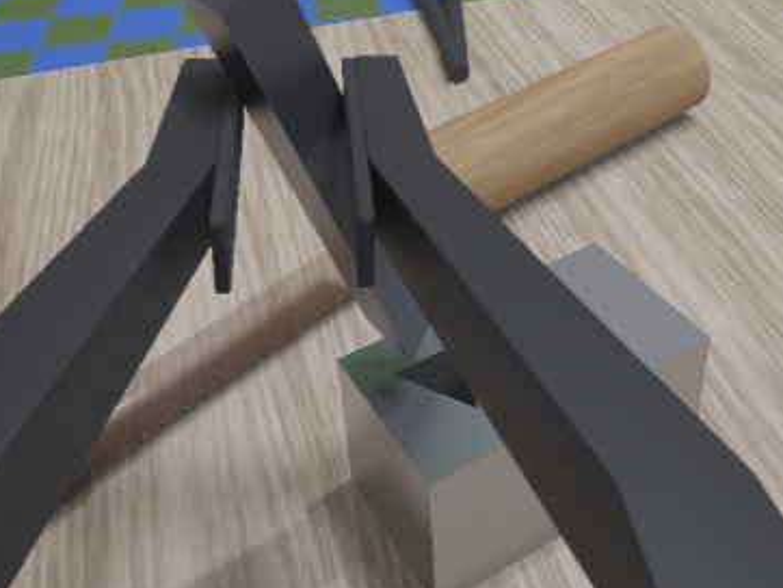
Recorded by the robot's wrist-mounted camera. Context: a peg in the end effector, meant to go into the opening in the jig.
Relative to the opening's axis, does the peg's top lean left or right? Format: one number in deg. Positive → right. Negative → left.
-16

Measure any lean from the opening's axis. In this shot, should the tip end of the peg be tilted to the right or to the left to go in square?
It should be tilted to the left.

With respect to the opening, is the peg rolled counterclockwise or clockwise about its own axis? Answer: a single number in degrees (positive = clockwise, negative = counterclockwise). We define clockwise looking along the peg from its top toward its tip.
24

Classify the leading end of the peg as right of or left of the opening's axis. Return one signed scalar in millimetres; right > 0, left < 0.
-6.2

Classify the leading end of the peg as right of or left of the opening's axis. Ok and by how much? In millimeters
Left, 6.2 mm

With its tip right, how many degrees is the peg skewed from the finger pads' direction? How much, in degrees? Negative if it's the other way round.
21

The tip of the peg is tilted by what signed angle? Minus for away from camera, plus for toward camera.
-8°

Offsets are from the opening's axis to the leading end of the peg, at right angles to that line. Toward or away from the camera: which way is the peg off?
Away from the camera

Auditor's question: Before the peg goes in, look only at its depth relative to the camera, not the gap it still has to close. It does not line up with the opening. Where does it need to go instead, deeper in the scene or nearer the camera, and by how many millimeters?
Nearer the camera, 1.8 mm

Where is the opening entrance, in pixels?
(446, 372)

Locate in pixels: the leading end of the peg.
(406, 326)

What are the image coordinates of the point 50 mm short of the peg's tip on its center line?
(288, 105)

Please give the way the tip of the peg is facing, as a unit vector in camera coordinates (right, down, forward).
[0.32, 0.72, 0.62]

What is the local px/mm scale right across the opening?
6.0

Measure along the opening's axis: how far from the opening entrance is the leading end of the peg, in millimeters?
9.0 mm

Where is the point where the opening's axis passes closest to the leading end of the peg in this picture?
(445, 332)

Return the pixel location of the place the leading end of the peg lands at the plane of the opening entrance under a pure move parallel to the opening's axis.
(409, 365)
